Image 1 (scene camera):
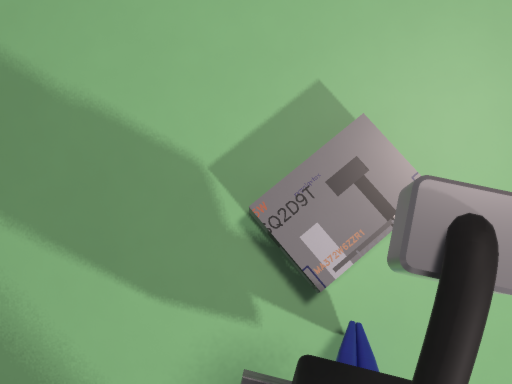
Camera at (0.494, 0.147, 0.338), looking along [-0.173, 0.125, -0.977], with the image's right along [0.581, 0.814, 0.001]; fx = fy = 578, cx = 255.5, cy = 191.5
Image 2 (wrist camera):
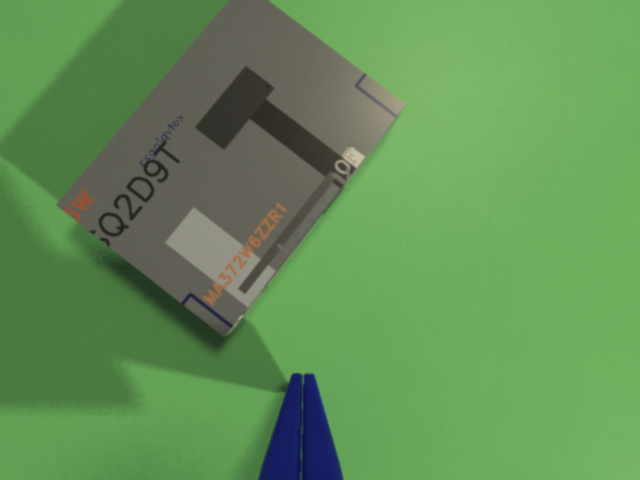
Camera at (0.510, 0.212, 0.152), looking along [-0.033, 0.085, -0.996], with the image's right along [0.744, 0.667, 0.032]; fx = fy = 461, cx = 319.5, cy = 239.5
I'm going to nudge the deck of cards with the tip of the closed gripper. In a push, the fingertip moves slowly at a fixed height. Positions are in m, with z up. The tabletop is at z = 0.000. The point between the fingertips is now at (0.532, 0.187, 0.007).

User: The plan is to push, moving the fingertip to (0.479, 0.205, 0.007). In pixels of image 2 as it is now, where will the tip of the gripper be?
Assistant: (215, 230)

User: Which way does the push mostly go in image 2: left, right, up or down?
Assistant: up

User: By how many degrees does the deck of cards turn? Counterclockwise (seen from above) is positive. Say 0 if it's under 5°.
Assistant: -22

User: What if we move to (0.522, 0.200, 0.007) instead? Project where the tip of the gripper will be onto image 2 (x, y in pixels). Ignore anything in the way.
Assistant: (309, 334)
